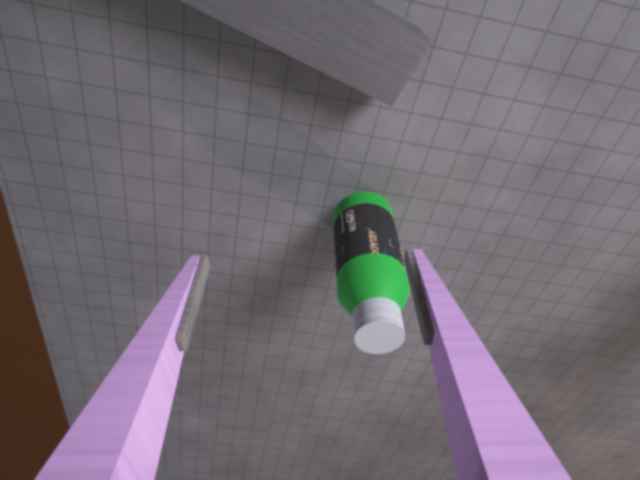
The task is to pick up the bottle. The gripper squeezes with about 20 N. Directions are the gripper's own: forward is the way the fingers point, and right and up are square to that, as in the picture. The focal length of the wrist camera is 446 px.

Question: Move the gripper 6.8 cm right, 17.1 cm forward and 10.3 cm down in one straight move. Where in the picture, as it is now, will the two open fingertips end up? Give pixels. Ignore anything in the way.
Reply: [363, 211] and [446, 209]

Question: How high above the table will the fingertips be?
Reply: -0.7 cm

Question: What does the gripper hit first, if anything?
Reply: The bottle
